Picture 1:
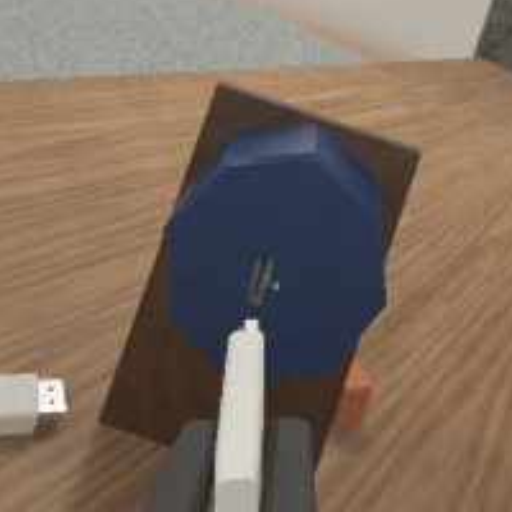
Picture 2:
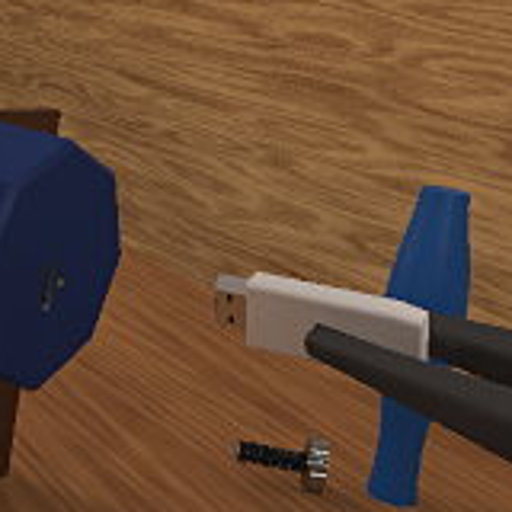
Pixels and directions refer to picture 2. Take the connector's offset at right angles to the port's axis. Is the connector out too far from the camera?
No

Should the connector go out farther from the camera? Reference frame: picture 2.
Yes

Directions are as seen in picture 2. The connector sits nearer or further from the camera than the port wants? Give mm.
Nearer, 3.4 mm.

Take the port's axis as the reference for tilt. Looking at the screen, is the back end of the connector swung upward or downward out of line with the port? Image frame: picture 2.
upward

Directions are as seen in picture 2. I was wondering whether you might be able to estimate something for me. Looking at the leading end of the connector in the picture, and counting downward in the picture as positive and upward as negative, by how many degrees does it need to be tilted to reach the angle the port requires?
-5°

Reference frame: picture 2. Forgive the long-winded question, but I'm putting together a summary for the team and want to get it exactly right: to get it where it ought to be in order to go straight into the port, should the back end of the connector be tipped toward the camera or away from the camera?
Toward

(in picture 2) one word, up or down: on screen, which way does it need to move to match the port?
down

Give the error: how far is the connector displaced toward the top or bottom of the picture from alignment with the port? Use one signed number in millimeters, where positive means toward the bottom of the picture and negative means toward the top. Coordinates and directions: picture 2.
-10.1 mm

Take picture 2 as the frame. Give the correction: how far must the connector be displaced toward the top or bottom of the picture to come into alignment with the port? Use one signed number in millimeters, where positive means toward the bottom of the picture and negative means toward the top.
+10.1 mm

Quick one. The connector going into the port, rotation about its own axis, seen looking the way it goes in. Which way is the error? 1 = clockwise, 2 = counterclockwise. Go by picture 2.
2

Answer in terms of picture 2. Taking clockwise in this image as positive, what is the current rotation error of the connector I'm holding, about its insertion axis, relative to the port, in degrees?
-19°
